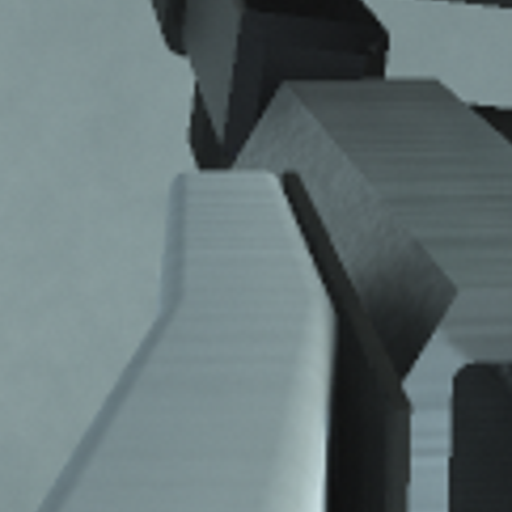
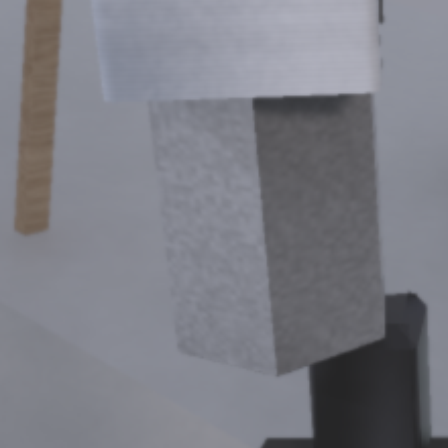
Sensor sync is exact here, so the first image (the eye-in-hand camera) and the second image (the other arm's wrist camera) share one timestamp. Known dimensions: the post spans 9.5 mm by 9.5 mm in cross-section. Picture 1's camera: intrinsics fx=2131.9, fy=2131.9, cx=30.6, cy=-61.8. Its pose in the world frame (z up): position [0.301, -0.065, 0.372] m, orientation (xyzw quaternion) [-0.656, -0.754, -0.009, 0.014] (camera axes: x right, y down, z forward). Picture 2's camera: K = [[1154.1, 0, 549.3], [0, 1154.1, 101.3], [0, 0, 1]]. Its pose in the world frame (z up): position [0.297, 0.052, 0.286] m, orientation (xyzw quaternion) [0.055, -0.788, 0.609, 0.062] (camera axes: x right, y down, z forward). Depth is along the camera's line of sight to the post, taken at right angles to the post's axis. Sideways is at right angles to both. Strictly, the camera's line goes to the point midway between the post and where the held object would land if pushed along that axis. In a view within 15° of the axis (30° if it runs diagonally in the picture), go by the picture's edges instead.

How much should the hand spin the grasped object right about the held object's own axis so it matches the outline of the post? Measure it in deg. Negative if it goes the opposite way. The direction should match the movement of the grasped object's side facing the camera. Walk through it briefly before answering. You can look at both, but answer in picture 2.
Across its leading end, its midline runs from (187, 325) to (384, 312)
Matched to the post, that would run from (190, 319) to (384, 318)
So it's rolled about 7° right
Final answer: -7
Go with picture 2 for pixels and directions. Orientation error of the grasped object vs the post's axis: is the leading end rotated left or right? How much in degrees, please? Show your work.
Leading end at (287, 318)
10 mm back along its center line: (278, 211)
If it were straight, that would be at (279, 207)
The difference has a component of 1.6 px left
At about 12.4 px/mm, that's 1.6 / 12.4 = 0.1 mm
Its tail end leans asin(0.1 / 10) = 1° that way, so its leading end points right
Final answer: 1 degree right
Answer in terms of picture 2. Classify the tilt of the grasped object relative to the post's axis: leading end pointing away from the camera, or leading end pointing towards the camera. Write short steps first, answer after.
Leading end at (287, 318)
10 mm back along its center line: (278, 211)
If it were straight, that would be at (279, 207)
The difference has a component of 2.9 px towards the camera
At about 4.02 px/mm, that's 2.9 / 4.02 = 0.7 mm
Its tail end leans asin(0.7 / 10) = 4° that way, so its leading end points away from the camera
Final answer: away
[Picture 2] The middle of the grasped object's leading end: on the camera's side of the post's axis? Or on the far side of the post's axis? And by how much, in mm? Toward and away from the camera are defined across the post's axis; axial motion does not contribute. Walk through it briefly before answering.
Picture 2: leading end at (287, 318), post at (368, 308)
Picture 1: leading end at (355, 207), post at (309, 98)
Let g be the gap along the axis, d the offset away from picture 2's camera, and s the offset to the right in picture 2
s ≈ -7.0 mm
In picture 2 it looks -0.3 mm out along the axis: 0.91 g + 0.41 d + 0.01 s = -0.3
In picture 1 it looks -0.9 mm across the axis (right is positive): -0.9 d + 0.44 s = -0.9
Solving: g = 0.8 mm, d = -2.4 mm
Final answer: 2.4 mm to the camera's side
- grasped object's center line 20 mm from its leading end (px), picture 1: (442, 318)
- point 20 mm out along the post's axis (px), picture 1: (361, 188)
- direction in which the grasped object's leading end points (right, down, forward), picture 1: [-0.08, -0.17, 0.98]
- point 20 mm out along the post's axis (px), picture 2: (357, 89)
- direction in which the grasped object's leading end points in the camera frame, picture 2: [0.00, 0.95, 0.32]
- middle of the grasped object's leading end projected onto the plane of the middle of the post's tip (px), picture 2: (288, 327)
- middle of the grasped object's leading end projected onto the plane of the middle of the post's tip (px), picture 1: (353, 203)
